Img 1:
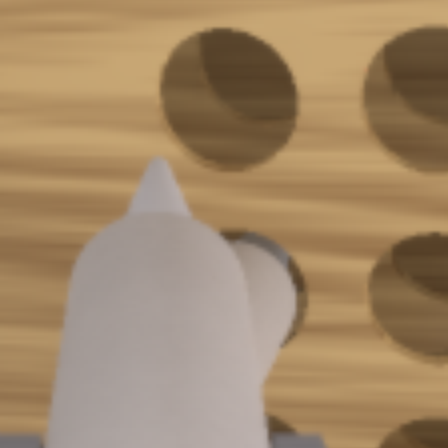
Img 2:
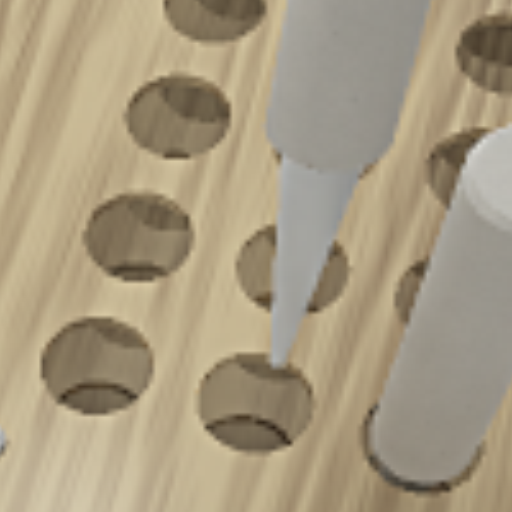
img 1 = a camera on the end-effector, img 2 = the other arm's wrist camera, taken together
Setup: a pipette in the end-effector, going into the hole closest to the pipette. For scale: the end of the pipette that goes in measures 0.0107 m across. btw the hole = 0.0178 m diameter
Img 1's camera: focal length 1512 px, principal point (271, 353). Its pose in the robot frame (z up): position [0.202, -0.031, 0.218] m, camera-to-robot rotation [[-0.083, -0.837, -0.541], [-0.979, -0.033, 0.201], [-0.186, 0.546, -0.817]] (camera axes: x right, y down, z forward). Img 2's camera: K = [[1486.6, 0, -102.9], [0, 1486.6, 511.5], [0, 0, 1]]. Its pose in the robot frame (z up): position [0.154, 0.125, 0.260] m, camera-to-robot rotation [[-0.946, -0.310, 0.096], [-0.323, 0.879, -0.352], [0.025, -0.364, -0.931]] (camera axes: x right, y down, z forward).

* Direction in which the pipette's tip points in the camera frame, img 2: [0.04, 0.63, 0.78]
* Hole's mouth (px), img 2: (255, 401)
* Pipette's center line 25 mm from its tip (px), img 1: (158, 240)
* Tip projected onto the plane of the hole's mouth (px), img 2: (263, 424)
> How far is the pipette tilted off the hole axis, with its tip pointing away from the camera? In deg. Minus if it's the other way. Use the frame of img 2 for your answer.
-15.2
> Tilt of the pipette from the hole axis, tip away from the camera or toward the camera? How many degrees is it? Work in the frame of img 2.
15.2 degrees toward
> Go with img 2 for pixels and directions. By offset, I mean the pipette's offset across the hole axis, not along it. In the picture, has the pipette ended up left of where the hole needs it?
No
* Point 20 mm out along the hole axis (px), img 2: (268, 335)
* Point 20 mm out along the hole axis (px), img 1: (185, 149)
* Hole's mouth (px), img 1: (226, 101)
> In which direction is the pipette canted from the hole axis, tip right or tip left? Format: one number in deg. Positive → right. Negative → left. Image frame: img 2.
-0.5
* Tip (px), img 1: (158, 166)
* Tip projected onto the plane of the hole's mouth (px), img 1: (200, 119)
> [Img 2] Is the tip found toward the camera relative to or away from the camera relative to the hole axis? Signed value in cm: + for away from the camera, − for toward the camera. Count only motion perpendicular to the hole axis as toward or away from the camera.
-0.35
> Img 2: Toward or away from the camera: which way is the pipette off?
Toward the camera
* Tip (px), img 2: (277, 361)
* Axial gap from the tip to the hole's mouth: 1.93 cm
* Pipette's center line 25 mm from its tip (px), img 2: (307, 223)
